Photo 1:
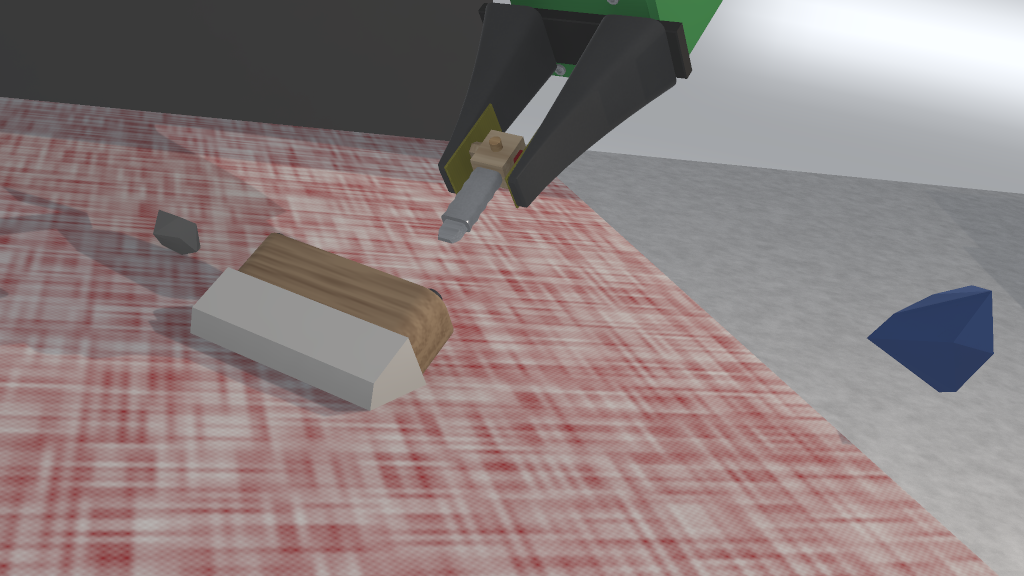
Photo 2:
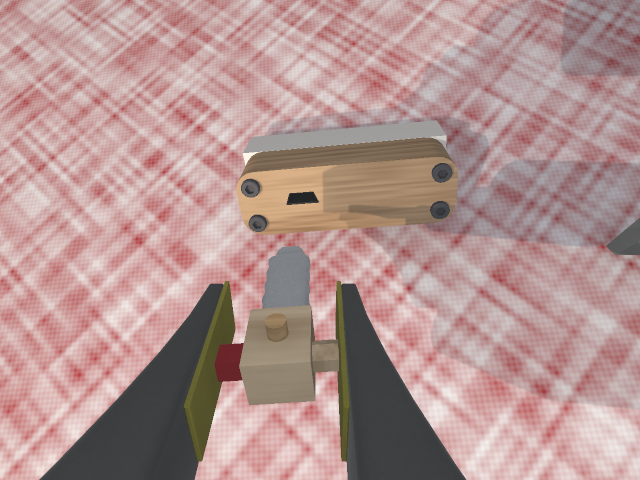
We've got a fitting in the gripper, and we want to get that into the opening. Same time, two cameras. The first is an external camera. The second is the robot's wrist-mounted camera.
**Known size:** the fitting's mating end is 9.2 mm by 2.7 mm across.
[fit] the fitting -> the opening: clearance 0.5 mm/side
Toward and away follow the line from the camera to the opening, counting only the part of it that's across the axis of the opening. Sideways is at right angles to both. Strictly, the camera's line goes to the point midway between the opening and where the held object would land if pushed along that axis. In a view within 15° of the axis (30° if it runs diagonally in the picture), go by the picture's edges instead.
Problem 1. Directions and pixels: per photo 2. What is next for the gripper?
Swing the fitting's back end 2.6 deg left, pivoting on its tip. Shift the fitting 0.8 mm right and 2.5 mm toward the camera. Then push it straight in.
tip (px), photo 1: (444, 240)
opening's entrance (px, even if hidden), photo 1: (393, 294)
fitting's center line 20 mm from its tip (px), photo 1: (472, 199)
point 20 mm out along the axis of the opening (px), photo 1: (425, 252)
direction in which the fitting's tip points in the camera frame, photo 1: [-0.46, 0.73, -0.50]
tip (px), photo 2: (290, 248)
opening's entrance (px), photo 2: (302, 198)
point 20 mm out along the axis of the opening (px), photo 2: (297, 227)
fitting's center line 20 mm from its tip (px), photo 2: (287, 290)
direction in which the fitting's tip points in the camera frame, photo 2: [-0.01, -0.51, 0.86]
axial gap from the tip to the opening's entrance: 28.9 mm
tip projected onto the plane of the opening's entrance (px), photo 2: (298, 204)
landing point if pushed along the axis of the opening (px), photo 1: (398, 299)
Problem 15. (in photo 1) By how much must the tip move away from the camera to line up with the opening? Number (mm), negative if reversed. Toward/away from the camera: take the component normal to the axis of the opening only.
-0.9
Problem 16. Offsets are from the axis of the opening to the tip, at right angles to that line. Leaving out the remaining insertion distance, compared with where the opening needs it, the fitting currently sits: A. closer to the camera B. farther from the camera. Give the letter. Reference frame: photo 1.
B
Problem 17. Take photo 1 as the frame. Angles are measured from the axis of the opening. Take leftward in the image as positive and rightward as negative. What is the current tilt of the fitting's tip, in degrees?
-2.9°
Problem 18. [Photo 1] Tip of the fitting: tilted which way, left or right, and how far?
2.9° to the right
